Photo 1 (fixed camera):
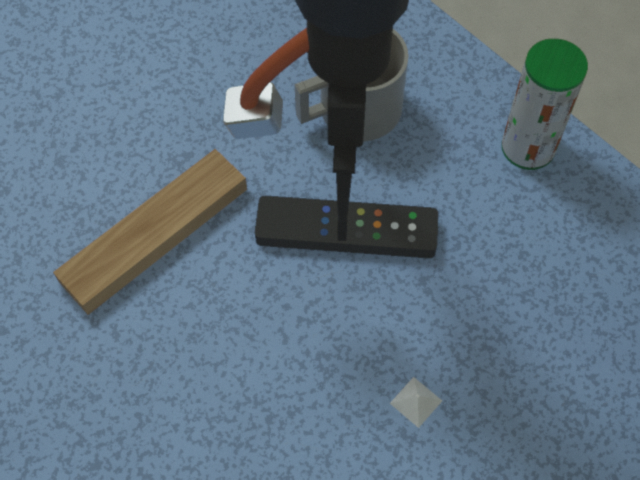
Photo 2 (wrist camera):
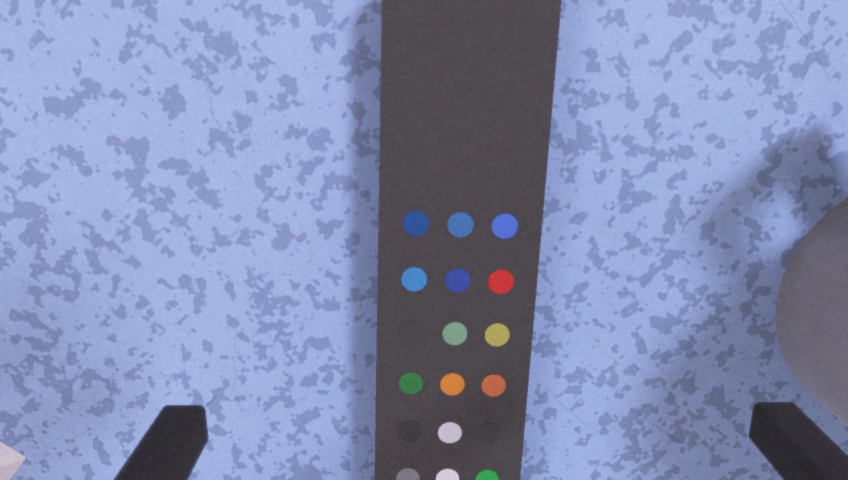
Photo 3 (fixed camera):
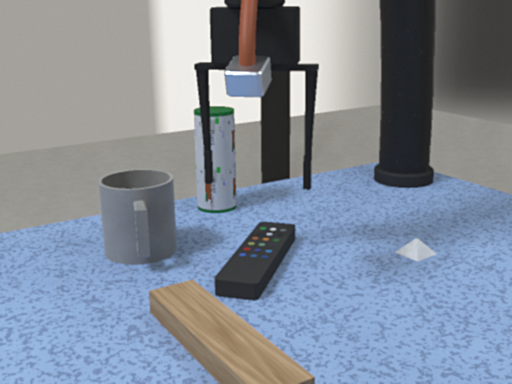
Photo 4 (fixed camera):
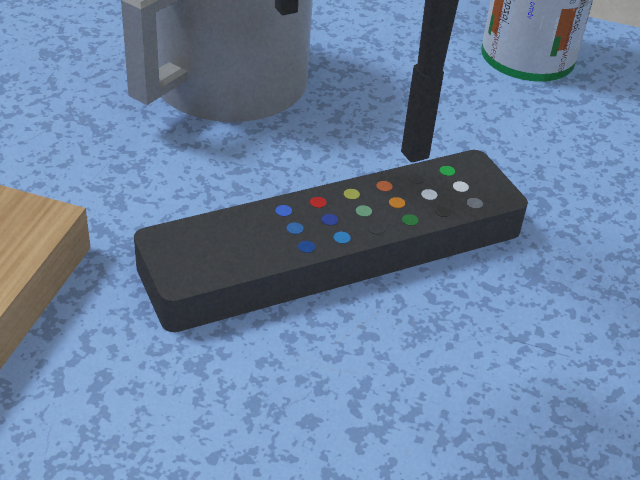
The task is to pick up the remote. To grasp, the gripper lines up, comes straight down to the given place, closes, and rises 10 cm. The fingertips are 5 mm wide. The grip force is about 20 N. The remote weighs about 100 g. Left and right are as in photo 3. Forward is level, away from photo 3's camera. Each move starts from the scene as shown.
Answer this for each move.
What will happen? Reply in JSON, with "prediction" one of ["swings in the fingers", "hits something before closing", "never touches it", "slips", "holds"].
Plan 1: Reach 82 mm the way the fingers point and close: {"prediction": "holds"}
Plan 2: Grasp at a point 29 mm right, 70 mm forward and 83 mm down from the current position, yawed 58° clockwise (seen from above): {"prediction": "slips"}
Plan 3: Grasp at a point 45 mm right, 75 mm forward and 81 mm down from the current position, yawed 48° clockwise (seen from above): {"prediction": "slips"}
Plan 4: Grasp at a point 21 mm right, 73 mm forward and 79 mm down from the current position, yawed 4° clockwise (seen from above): {"prediction": "holds"}
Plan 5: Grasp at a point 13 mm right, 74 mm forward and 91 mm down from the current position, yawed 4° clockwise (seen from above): {"prediction": "hits something before closing"}
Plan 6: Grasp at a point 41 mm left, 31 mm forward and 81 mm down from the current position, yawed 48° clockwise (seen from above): {"prediction": "hits something before closing"}
